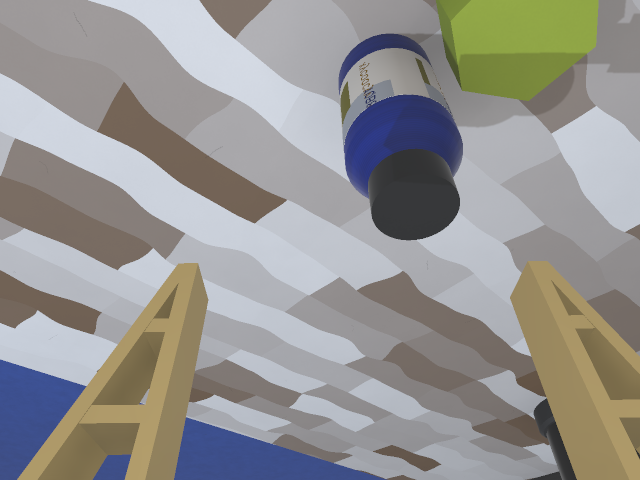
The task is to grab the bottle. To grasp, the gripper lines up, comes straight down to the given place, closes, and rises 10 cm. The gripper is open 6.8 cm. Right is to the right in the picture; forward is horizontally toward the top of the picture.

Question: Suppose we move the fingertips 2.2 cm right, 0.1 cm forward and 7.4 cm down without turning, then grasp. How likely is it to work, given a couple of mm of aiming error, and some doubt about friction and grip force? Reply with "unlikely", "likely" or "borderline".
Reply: unlikely

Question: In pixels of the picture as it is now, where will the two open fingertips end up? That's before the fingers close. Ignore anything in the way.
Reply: (307, 104) and (513, 103)

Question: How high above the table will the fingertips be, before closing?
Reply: 5.9 cm

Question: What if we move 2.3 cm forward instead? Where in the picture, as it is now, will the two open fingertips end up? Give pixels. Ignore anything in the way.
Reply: (180, 202) and (557, 200)

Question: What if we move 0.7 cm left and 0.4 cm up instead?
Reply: (167, 296) and (491, 293)

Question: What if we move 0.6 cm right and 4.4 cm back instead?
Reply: (254, 380) and (493, 378)

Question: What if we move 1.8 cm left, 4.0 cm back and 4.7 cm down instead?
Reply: (196, 250) and (390, 249)
